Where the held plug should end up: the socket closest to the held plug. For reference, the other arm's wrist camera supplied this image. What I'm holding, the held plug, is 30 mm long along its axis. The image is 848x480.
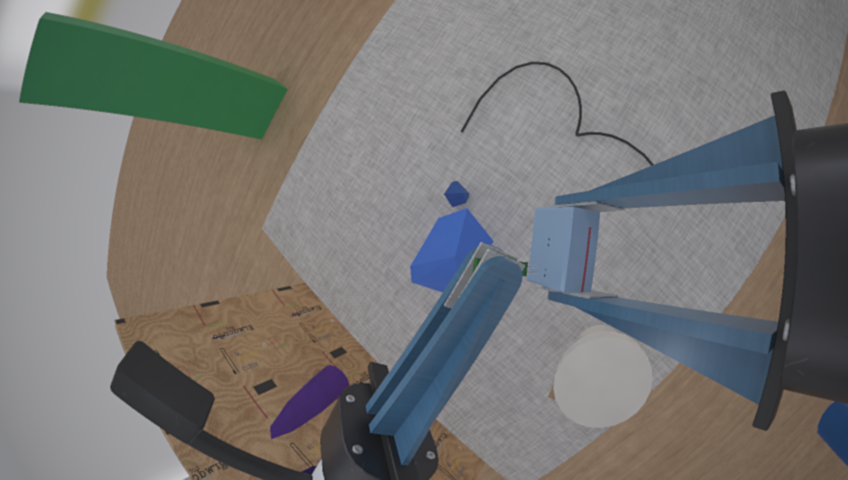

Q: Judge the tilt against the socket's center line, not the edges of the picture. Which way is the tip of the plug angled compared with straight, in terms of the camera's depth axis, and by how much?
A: Toward the camera, 2°
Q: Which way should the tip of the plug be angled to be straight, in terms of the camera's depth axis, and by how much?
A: Away from the camera, 2°
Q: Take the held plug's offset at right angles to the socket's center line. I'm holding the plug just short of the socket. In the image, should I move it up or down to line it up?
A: down
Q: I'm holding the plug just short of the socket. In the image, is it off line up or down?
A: up
